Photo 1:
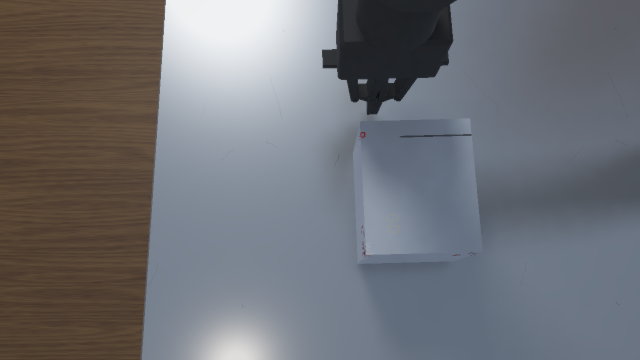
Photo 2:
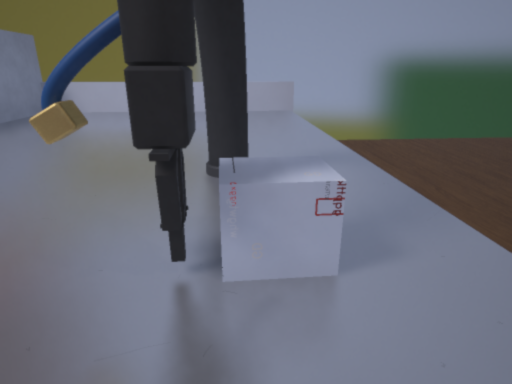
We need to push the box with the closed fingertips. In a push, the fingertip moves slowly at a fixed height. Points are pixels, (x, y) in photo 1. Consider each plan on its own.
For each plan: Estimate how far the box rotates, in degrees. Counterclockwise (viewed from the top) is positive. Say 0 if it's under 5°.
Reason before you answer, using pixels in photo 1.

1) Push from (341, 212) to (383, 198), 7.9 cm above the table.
Center of mass: (409, 196)
Looking along the push, its line passes 0.1 cm left of the center of mass.
That leaves almost no lever to turn it.
Answer: 0

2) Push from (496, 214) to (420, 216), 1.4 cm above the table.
Center of mass: (409, 196)
Looking along the push, its line passes 1.3 cm left of the center of mass.
Pushing on the left turns it clockwise.
Answer: -12

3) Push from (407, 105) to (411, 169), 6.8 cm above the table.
Center of mass: (409, 196)
The line of the push goes through the center of mass.
That leaves almost no lever to turn it.
Answer: 0

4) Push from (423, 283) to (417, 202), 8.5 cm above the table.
Center of mass: (409, 196)
The line of the push goes through the center of mass.
That leaves almost no lever to turn it.
Answer: 0

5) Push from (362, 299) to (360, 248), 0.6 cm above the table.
Center of mass: (409, 196)
Looking along the push, its line passes 4.4 cm left of the center of mass.
Pushing on the left turns it clockwise.
Answer: -7
